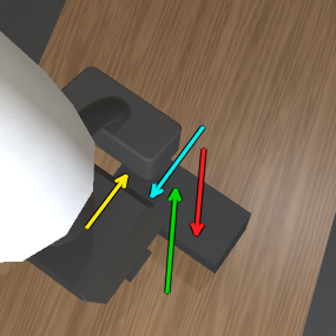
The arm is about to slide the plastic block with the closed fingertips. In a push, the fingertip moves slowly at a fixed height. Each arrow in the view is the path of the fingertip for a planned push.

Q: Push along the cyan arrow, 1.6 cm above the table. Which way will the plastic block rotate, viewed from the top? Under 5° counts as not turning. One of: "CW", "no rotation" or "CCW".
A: CCW
